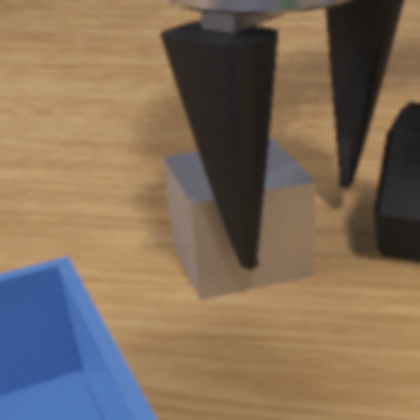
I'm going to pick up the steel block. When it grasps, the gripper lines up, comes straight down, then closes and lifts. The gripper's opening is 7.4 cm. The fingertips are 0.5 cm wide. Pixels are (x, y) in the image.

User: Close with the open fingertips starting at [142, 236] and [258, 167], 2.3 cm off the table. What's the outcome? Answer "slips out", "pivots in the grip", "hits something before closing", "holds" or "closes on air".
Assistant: slips out
